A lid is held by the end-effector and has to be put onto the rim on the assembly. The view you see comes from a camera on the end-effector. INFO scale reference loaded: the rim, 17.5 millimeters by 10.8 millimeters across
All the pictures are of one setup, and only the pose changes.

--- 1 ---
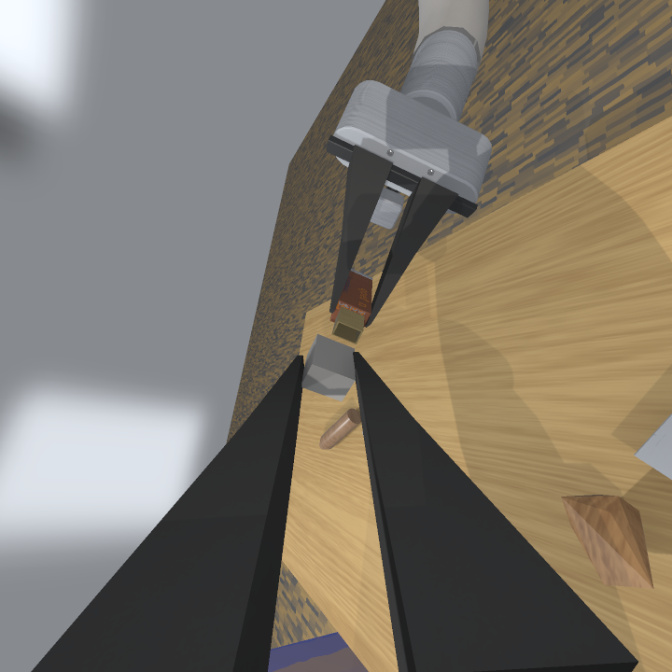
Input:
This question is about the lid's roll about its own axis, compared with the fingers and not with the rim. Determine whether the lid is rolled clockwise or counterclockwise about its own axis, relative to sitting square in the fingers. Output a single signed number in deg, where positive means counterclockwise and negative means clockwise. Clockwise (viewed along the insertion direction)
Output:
-27
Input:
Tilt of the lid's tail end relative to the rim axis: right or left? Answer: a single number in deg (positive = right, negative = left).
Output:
+5
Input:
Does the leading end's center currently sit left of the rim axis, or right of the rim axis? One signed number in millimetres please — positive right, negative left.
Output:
-7
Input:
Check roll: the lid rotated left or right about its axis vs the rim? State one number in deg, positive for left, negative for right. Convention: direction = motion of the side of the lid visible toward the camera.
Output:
-2
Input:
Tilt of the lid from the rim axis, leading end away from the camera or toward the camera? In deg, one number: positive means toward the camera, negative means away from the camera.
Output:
+1
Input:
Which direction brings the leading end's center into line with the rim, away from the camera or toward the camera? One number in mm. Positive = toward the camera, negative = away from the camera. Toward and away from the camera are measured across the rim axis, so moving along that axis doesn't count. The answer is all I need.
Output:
-1
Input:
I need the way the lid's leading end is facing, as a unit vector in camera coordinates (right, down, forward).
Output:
[0.04, -0.54, 0.84]

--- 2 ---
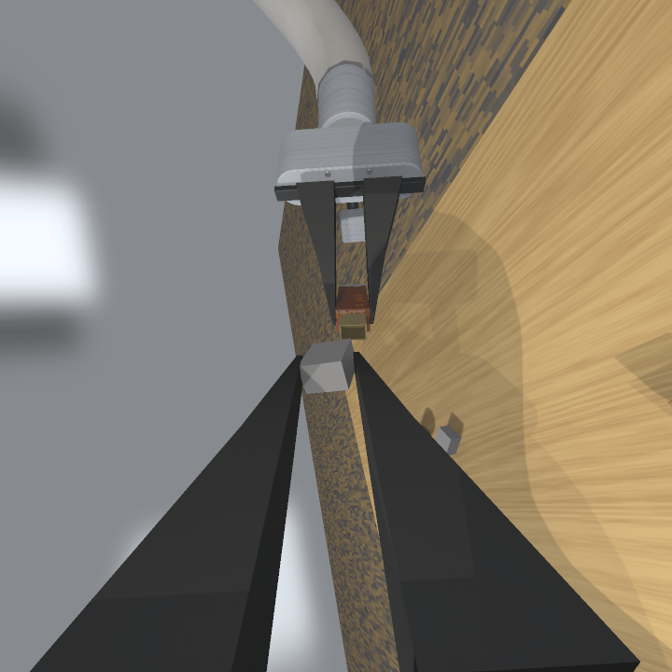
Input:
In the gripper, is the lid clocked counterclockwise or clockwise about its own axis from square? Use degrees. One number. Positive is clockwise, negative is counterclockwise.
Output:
-11
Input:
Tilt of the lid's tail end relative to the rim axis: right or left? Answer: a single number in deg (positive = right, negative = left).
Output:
-10
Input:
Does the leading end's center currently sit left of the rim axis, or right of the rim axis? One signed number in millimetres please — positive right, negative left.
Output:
-10
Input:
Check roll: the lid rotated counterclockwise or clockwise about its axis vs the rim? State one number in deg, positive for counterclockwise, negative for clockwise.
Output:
+11
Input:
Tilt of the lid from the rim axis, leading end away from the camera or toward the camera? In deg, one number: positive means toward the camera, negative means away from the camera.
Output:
+1
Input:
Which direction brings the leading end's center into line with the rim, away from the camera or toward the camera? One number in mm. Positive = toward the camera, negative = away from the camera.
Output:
+2
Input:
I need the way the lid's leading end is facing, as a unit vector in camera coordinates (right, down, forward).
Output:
[0.21, -0.39, 0.89]

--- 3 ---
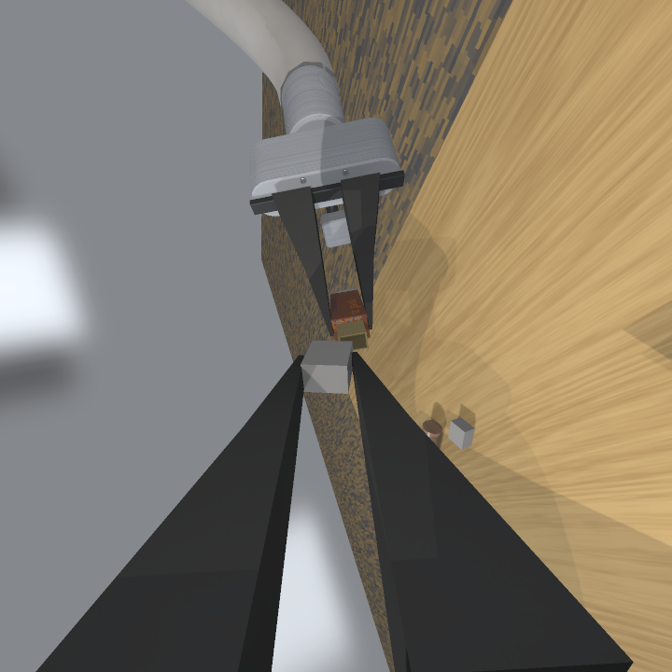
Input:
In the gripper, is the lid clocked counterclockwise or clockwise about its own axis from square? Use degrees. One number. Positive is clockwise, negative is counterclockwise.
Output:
0
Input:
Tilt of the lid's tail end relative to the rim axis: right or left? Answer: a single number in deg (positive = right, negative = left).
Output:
-10
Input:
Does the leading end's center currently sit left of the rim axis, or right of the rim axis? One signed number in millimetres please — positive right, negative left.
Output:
-13
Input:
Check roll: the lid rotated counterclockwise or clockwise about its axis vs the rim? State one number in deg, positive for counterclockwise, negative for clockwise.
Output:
-7
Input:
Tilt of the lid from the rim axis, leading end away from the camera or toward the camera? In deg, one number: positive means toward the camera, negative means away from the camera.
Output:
+1
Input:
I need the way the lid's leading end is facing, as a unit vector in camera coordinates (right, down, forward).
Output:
[0.14, -0.42, 0.90]
